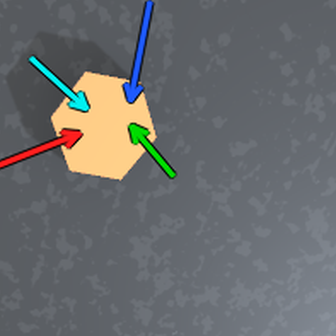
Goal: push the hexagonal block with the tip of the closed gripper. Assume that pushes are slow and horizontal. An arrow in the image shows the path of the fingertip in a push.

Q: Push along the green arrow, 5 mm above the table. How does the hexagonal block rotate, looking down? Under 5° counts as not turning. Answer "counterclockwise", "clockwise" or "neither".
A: counterclockwise
